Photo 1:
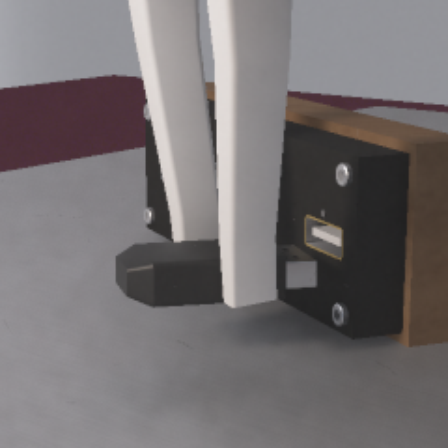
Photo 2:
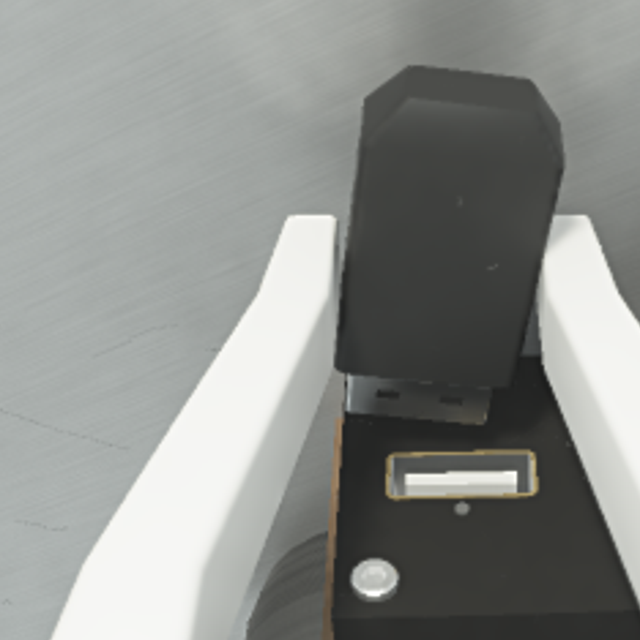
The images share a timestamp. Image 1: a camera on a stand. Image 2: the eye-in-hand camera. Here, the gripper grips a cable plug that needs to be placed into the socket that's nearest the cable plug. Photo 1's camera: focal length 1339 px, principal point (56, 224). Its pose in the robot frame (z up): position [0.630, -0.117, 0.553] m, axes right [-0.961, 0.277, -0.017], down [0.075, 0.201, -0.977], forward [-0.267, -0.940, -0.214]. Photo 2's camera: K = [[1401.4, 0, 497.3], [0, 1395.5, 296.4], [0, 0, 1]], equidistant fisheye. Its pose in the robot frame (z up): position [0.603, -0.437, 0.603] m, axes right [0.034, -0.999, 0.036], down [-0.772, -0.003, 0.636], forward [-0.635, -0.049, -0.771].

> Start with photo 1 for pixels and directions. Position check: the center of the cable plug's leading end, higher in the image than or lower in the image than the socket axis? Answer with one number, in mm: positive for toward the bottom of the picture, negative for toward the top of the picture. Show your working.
Leading end at (305, 265), socket at (323, 236)
Gap along the axis ≈ 8.7 mm
Pushed straight in, it lands at (333, 262)
Its miss has a component of 26.5 px toward the bottom of the picture
Scale that way ≈ 3.66 px/mm
Offset = 26.5 / 3.66 = 7.2 mm
So: 7.2
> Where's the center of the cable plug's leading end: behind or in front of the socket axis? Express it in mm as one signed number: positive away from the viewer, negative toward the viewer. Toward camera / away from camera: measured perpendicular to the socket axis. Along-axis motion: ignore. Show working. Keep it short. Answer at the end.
Photo 1: leading end at (305, 265), socket at (323, 236)
Photo 2: leading end at (415, 401), socket at (461, 474)
Let g be the gap along the axis, d the offset away from photo 1's camera, and s the offset downward in photo 1
s ≈ 7.2 mm
In photo 1 it looks 5.6 mm out along the axis: 0.88 g + 0.48 d - 0.01 s = 5.6
In photo 2 it looks -6.0 mm across the axis (right is positive): 0.96 d - 0.26 s = -6.0
Solving: g = 8.8 mm, d = -4.3 mm
So: -4.3
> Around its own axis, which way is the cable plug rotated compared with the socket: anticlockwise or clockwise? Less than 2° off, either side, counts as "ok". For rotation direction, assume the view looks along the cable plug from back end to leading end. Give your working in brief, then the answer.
Across its leading end, its midline runs from (304, 278) to (305, 252)
Matched to the socket, that would run from (304, 278) to (305, 252)
So it's rolled about 0°
So: ok
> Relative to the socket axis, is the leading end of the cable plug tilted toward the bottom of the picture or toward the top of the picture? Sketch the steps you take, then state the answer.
Leading end at (305, 265)
50 mm back along its center line: (123, 276)
If it were straight, that would be at (132, 283)
The difference has a component of 7.6 px toward the top of the picture
At about 3.83 px/mm, that's 7.6 / 3.83 = 2.0 mm
Its back end leans asin(2.0 / 50) = 2° that way, so its leading end points toward the bottom of the picture
So: Down
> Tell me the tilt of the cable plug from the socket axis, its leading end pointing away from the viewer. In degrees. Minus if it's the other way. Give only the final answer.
-9
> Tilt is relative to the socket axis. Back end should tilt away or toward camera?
toward
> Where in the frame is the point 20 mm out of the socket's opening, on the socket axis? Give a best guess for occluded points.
(257, 243)
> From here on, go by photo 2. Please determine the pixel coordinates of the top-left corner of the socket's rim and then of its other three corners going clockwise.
(390, 456), (530, 453), (533, 493), (389, 496)
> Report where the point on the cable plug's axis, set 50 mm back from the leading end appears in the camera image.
(470, 92)
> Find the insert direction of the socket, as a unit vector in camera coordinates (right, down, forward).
[0.00, 0.77, 0.64]
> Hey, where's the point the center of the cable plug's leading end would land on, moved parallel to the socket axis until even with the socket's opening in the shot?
(418, 445)
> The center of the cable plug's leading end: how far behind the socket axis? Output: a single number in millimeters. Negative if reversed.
6.0
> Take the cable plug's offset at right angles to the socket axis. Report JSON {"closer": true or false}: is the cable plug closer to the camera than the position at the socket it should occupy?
{"closer": false}
